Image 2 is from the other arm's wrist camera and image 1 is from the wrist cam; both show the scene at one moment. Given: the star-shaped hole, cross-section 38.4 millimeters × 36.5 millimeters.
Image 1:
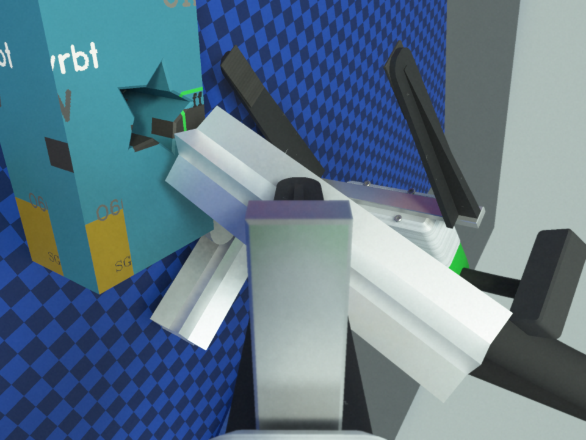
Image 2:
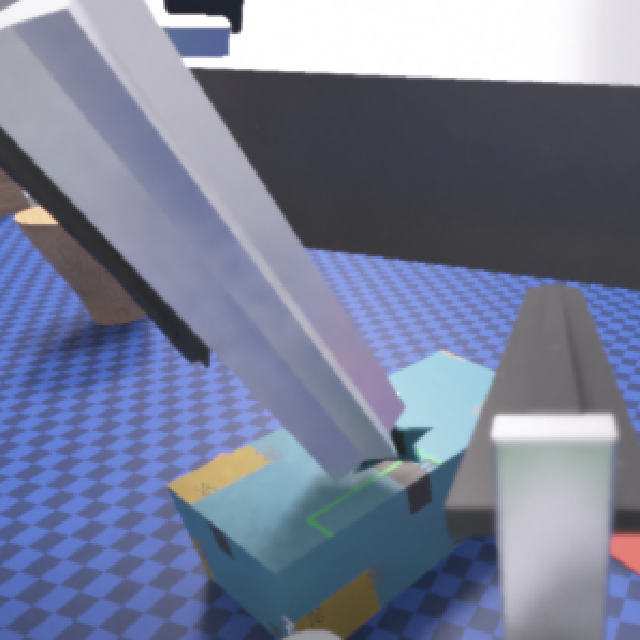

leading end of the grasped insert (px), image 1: (197, 147)
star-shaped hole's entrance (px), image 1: (157, 111)
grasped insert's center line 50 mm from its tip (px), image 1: (286, 214)
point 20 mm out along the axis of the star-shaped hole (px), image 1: (192, 118)
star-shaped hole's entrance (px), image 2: (385, 443)
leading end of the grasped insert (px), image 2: (361, 438)
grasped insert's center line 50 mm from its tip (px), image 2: (284, 340)
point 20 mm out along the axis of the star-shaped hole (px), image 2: (377, 400)
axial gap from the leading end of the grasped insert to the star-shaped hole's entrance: 13.8 mm
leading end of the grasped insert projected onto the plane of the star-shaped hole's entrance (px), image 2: (367, 467)
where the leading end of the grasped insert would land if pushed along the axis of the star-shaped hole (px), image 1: (174, 141)

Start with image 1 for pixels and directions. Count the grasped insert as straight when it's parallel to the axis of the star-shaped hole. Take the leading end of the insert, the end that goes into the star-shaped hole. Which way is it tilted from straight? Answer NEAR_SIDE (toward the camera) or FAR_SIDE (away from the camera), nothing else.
NEAR_SIDE

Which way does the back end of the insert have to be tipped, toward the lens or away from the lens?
Toward the lens

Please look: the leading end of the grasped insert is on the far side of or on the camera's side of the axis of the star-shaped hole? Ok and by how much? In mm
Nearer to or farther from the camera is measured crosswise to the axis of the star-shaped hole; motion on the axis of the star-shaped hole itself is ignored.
far side, 12.7 mm

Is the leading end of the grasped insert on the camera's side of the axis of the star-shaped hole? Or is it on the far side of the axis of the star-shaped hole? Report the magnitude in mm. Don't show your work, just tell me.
far side, 12.7 mm

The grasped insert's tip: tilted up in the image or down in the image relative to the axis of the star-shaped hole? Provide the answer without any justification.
up

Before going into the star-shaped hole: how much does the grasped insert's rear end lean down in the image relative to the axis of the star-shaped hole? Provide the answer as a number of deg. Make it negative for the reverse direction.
21

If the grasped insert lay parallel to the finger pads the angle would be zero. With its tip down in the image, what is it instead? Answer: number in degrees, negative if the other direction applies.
-22

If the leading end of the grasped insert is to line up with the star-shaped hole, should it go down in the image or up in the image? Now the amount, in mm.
up, 10.9 mm

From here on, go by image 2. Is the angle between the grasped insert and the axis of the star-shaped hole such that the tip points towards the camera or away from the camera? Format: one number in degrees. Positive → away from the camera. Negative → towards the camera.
12

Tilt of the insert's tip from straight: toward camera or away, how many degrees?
Away, 12°
